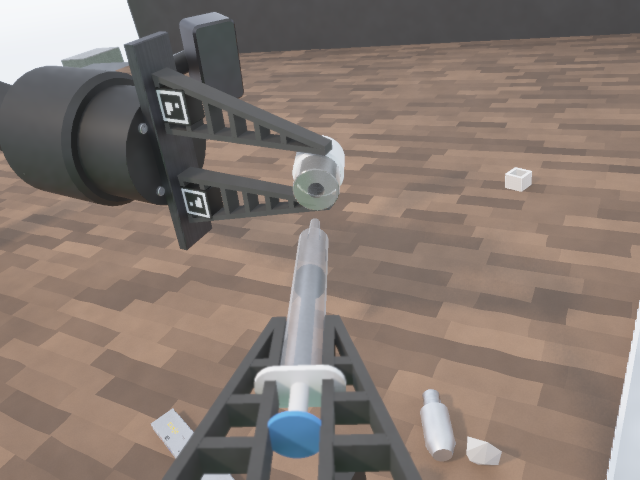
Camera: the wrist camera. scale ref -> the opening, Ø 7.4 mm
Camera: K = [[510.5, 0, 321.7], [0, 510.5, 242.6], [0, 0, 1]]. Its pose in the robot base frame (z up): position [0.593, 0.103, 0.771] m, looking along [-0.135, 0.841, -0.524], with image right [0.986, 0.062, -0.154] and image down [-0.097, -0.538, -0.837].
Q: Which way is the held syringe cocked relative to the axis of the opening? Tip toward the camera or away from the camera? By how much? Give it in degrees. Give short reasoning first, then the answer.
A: Tip at [315, 222]
50 mm back along its center line: [309, 290]
If it were straight, that would be at [305, 303]
The difference has a component of 13.0 px toward the camera
At about 2.29 px/mm, that's 13.0 / 2.29 = 5.7 mm
Its back end leans asin(5.7 / 50) = 7° that way, so its tip points away from the camera
Answer: 7° away

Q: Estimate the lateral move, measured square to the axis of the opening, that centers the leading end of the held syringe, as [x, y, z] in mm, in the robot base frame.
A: [0.8, -0.3, 7.9]

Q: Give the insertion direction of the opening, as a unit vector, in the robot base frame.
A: [0.00, 1.00, 0.04]

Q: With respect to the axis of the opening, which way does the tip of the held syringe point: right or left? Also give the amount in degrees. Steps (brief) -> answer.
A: Tip at [315, 222]
50 mm back along its center line: [309, 290]
If it were straight, that would be at [305, 303]
The difference has a component of 2.0 px right
At about 3.03 px/mm, that's 2.0 / 3.03 = 0.7 mm
Its back end leans asin(0.7 / 50) = 1° that way, so its tip points left
Answer: 1° left

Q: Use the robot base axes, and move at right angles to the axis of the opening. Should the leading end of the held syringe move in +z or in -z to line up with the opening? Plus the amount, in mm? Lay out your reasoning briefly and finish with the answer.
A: Move right ≈ -1.4 mm, along [0.96, 0.01, -0.27]
Move away from the camera ≈ -7.8 mm, along [-0.27, 0.04, -0.96]
z: -1.4 × -0.27 + -7.8 × -0.96 = 7.9 mm
Answer: 7.9 mm +z

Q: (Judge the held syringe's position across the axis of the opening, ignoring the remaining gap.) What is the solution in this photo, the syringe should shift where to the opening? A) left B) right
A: A

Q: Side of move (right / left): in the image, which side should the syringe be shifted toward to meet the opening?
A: Left

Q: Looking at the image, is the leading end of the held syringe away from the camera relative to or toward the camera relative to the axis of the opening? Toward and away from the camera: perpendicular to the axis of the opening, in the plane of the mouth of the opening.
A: away
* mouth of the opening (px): [316, 190]
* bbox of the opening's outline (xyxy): [307, 182, 324, 198]
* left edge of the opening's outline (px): [307, 189]
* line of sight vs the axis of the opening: 29°
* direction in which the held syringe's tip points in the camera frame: [0.03, -0.48, 0.88]
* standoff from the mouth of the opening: 12.9 mm
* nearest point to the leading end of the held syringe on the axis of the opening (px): [313, 206]
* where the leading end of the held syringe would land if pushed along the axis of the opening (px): [317, 206]
